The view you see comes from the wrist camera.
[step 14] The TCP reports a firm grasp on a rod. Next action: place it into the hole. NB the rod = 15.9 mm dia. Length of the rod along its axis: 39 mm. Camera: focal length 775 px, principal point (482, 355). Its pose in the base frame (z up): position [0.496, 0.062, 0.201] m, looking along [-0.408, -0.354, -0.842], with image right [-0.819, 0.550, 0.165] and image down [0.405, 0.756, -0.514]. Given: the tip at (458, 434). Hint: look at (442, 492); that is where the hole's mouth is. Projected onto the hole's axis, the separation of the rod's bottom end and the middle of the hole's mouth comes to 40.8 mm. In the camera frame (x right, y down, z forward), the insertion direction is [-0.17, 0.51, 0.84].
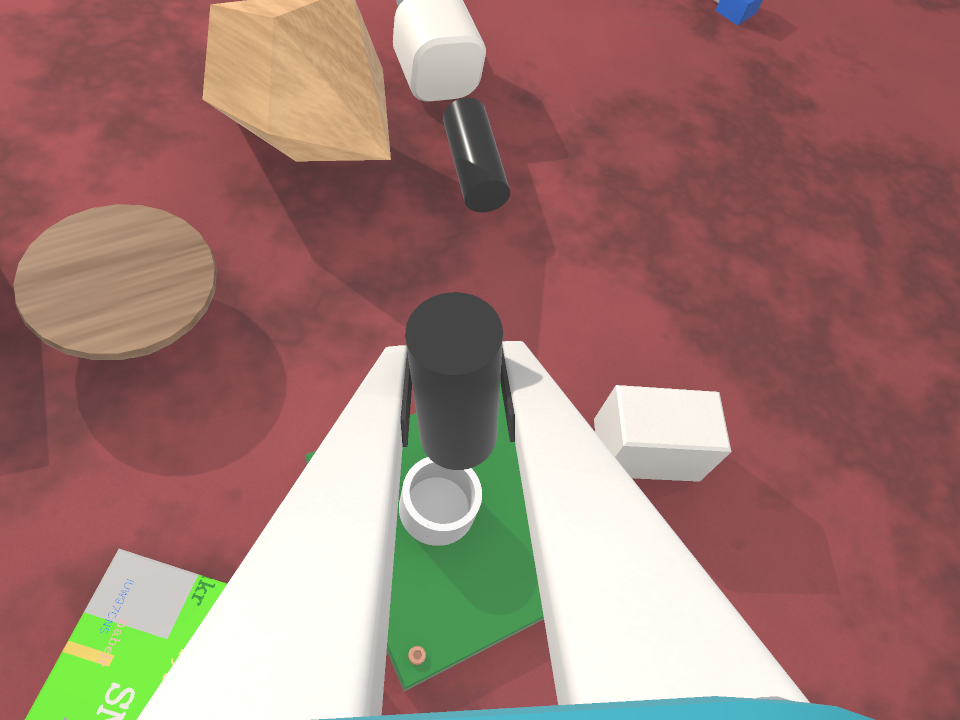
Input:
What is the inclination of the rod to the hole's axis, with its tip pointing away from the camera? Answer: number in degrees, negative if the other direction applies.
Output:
3.4

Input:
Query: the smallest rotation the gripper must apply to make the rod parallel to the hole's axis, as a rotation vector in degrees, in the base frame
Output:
[-4, -8, 0]

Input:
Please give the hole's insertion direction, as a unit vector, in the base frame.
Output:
[0.00, 0.00, -1.00]

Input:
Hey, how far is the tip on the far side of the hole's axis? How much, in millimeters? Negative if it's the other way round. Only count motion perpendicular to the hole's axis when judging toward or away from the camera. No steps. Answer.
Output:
-4

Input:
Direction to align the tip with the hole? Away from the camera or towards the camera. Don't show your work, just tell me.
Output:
away

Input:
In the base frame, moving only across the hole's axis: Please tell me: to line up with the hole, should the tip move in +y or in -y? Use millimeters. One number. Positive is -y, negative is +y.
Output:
2

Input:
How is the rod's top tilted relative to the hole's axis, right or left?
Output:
left

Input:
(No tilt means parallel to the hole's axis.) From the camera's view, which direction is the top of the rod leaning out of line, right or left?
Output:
Left

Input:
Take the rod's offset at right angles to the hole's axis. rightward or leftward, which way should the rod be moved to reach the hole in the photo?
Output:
rightward

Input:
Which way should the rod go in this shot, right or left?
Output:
It should go right.
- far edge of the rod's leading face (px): (469, 401)
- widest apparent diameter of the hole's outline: 66 px
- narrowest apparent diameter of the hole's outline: 61 px
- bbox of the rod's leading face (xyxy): [420, 400, 496, 470]
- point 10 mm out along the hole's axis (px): (447, 476)
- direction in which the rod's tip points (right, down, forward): [-0.01, 0.51, 0.86]
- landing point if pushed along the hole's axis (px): (435, 503)
